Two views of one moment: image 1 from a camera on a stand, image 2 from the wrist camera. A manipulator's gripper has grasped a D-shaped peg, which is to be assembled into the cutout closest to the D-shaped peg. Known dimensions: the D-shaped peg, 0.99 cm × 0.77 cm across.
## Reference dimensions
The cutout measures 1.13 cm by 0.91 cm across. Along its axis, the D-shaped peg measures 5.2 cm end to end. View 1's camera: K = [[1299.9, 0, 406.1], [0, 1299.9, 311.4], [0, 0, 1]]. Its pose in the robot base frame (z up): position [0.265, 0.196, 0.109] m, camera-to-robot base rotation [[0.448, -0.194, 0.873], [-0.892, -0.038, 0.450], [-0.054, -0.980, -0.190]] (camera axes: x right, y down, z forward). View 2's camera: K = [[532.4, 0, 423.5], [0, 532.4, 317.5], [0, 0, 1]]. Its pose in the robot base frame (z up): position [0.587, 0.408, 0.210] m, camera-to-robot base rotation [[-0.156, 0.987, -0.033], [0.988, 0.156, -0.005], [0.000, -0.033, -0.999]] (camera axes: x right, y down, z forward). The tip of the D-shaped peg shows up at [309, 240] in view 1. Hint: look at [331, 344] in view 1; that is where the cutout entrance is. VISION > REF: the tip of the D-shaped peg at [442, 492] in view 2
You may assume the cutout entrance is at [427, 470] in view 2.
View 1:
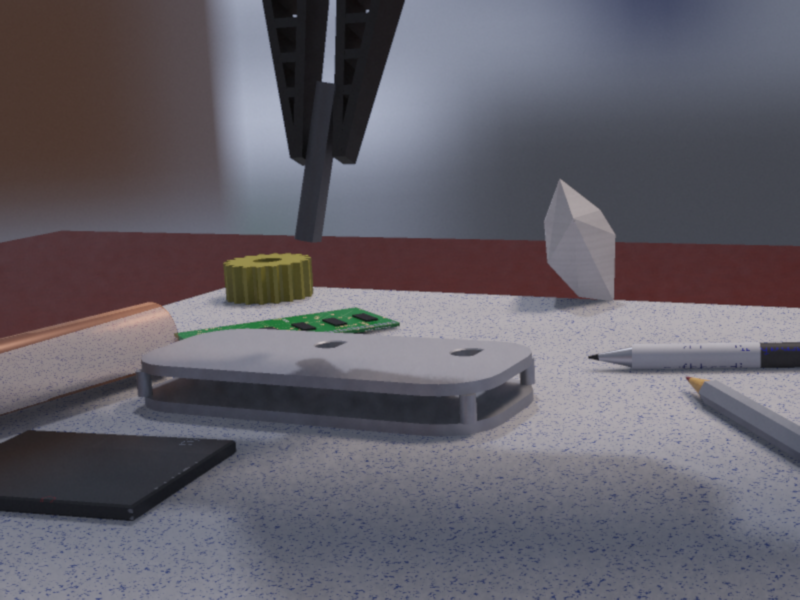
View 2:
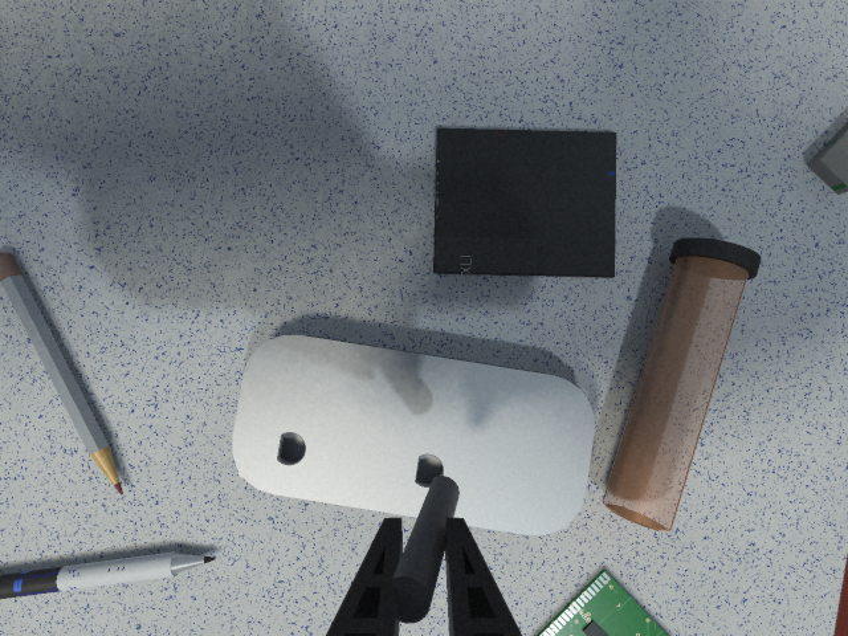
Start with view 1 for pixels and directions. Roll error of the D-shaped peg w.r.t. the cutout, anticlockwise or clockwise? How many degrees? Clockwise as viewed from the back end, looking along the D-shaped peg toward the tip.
9° anticlockwise
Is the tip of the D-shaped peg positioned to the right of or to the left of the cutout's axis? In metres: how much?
0.0051 m left
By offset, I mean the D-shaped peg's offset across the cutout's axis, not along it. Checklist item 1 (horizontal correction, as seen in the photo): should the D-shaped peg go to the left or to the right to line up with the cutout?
Right
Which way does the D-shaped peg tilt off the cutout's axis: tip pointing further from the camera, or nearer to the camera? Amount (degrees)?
3° nearer
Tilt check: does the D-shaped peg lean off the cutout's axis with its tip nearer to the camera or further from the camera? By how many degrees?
3° nearer
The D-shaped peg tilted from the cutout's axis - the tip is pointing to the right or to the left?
Left
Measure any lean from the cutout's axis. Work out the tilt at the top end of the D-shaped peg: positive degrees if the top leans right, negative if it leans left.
+12°
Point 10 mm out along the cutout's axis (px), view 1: [329, 315]
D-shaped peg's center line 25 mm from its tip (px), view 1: [319, 166]
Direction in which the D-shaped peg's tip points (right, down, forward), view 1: [-0.15, 0.98, 0.12]
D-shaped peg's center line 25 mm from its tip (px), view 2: [428, 533]
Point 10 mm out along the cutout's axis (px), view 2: [427, 478]
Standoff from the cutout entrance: 0.0359 m
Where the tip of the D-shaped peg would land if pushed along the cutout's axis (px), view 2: [439, 462]
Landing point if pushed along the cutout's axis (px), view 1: [316, 346]
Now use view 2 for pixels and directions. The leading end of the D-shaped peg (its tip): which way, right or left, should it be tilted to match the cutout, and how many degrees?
Left, 10°
